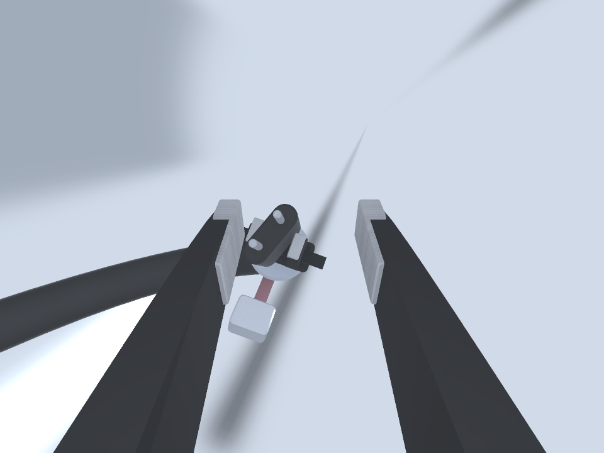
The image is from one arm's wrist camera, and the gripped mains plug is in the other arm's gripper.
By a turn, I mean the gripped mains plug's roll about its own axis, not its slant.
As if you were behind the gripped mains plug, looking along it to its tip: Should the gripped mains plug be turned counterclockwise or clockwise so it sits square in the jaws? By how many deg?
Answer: clockwise, 19 degrees
